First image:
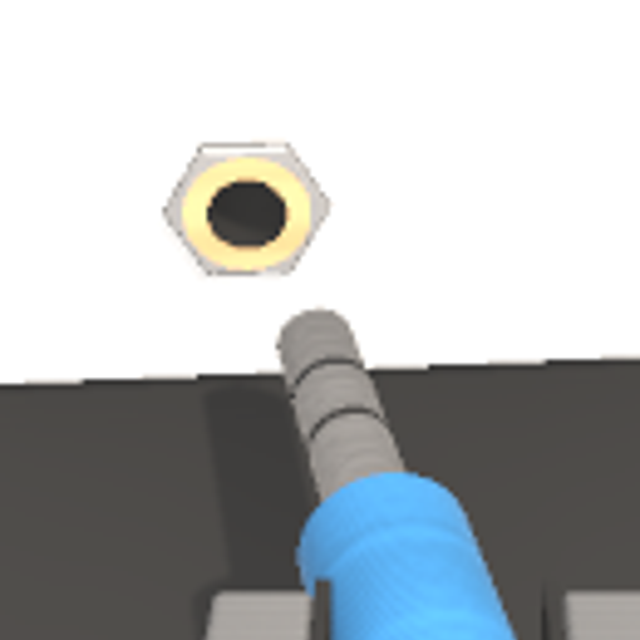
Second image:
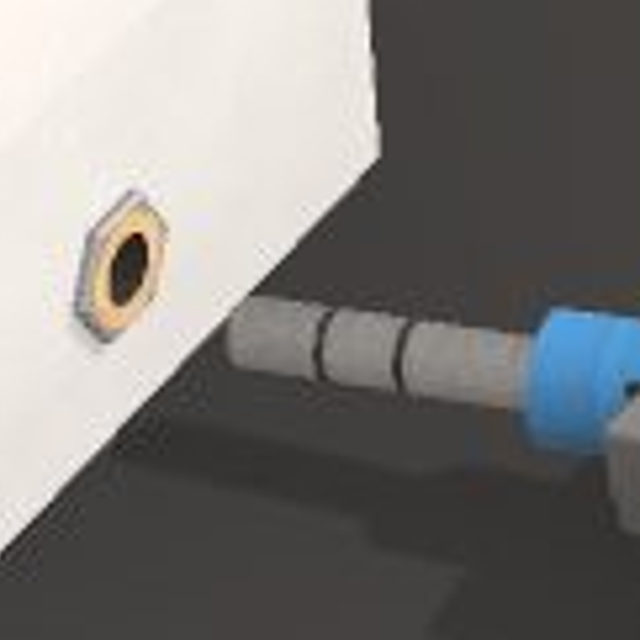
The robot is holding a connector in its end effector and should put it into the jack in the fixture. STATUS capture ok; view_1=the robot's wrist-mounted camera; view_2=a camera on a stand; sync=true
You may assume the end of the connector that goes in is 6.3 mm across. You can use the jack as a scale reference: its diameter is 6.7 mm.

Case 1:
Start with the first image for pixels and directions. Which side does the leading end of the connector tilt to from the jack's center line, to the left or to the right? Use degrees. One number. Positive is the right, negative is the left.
-8.1

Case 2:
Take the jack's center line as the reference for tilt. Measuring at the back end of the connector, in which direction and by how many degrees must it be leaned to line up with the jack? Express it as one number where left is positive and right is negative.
+8.1°

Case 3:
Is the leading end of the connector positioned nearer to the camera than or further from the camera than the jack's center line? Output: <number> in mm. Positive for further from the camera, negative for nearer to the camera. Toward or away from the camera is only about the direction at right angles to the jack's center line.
7.6

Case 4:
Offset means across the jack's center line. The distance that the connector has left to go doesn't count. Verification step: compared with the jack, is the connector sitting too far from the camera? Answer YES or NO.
YES

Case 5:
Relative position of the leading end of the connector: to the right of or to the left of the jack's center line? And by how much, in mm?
Right, 5.3 mm

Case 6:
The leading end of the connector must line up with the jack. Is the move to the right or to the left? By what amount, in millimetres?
Left, 5.3 mm

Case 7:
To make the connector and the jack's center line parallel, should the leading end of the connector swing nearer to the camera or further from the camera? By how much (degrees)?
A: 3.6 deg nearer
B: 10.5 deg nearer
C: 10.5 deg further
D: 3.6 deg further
A

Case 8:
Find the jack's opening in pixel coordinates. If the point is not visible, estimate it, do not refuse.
(247,214)

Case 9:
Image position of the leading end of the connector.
(313,337)

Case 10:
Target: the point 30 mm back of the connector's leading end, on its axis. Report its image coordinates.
(384,547)

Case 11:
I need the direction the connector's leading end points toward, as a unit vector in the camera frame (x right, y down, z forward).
[-0.22, -0.40, 0.89]

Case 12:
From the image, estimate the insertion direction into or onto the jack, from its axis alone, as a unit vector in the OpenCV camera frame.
[-0.07, -0.46, 0.89]

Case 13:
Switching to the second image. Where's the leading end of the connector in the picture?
(234,329)

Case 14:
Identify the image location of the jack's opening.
(127,269)

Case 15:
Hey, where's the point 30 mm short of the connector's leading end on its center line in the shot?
(550,377)

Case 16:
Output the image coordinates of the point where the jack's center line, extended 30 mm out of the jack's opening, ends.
(424,361)

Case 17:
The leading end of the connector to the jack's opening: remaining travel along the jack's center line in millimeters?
7.1 mm

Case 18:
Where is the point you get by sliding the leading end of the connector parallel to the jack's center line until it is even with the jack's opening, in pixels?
(167,307)

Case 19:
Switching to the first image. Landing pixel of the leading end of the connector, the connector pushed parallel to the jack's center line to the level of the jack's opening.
(311,292)
